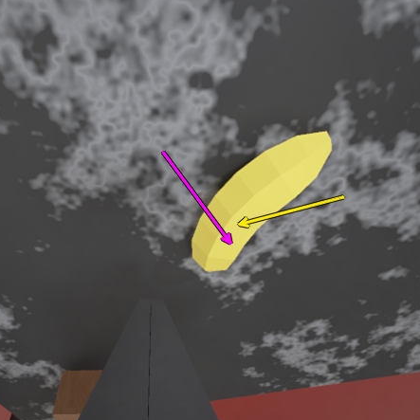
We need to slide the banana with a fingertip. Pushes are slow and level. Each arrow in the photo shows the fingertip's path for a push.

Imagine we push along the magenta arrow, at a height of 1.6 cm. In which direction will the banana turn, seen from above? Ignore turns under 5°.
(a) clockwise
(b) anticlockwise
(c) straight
b
